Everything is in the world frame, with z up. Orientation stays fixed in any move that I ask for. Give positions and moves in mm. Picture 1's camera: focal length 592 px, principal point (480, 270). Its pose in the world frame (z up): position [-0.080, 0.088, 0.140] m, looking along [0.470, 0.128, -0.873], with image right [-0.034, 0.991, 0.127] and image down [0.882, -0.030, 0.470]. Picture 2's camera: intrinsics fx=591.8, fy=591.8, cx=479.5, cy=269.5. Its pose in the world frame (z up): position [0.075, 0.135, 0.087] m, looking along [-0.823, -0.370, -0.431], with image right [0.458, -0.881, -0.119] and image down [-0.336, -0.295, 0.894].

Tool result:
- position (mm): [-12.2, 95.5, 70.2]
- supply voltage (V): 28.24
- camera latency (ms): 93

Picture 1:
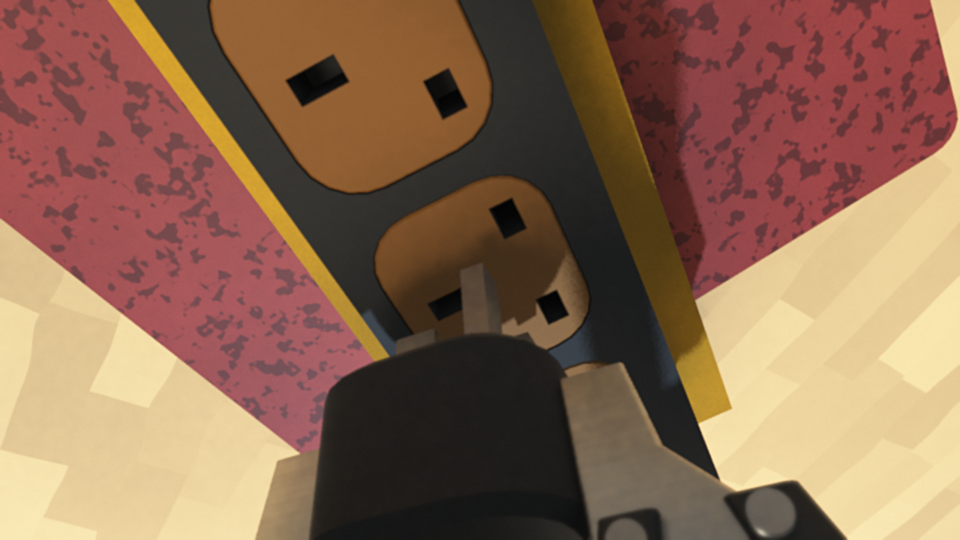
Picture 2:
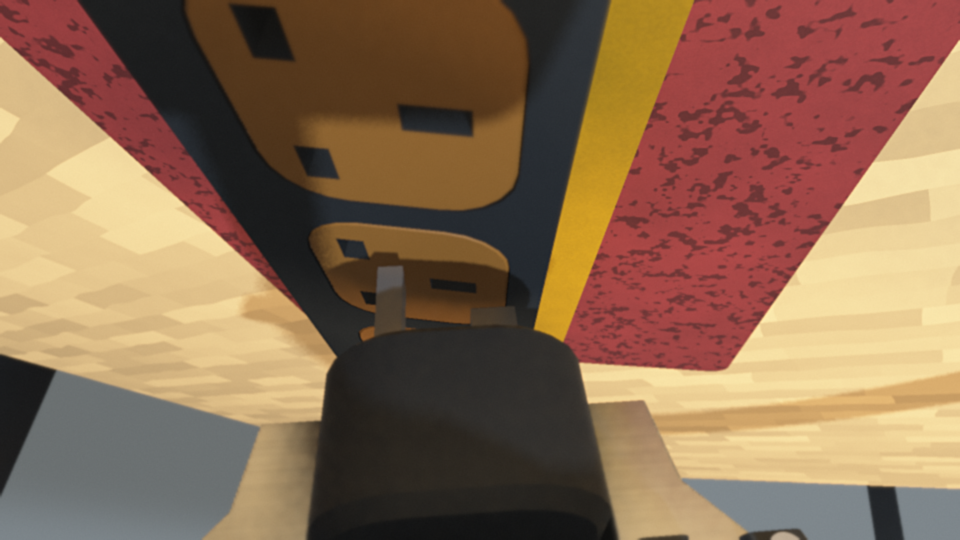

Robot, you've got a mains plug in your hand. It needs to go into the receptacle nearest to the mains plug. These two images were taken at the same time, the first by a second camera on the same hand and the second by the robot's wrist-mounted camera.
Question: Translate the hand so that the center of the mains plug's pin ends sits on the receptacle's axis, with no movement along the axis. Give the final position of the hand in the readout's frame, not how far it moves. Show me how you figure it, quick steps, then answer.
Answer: Now at [-12.2, 95.5, 70.2]
Move by [-4.7, 6.6, 0.0]
x: -12.2 - 4.7 = -16.9
y: 95.5 + 6.6 = 102.1
z: 70.2 + 0.0 = 70.2
=> [-16.9, 102.1, 70.2]
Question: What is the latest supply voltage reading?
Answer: 28.24 V
